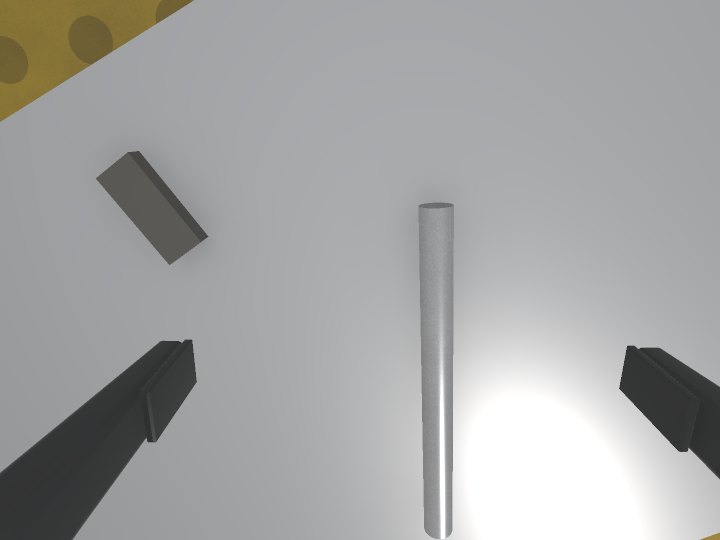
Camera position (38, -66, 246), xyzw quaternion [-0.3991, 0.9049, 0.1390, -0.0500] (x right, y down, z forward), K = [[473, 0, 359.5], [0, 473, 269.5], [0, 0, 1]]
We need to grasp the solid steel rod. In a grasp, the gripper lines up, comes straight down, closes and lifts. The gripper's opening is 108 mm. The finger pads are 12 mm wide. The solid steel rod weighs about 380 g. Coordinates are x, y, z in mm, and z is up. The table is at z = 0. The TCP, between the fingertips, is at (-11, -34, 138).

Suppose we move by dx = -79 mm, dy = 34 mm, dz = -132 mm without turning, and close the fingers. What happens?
It's held firmly, and lifts cleanly.

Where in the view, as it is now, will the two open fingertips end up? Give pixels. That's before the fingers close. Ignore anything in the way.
(341, 379) and (531, 381)
